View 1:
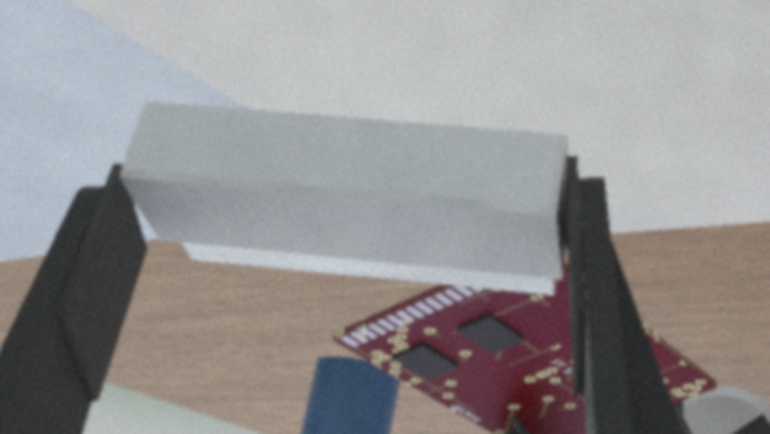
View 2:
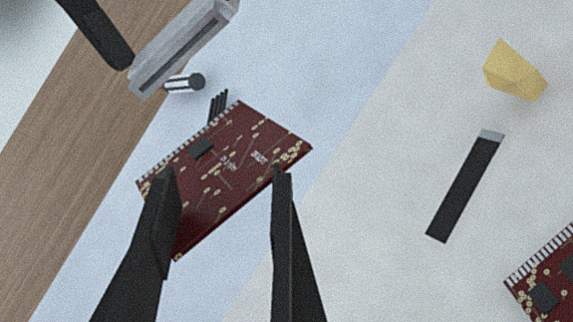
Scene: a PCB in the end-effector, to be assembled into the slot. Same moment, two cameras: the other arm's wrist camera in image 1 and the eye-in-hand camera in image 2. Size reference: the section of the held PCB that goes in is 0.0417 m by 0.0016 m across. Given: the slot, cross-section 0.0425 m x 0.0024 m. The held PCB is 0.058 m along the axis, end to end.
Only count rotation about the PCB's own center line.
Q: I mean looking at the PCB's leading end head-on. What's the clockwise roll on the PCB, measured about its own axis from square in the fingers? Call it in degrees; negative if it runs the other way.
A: 32
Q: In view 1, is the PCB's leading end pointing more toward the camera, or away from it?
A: toward
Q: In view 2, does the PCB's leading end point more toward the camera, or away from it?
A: away
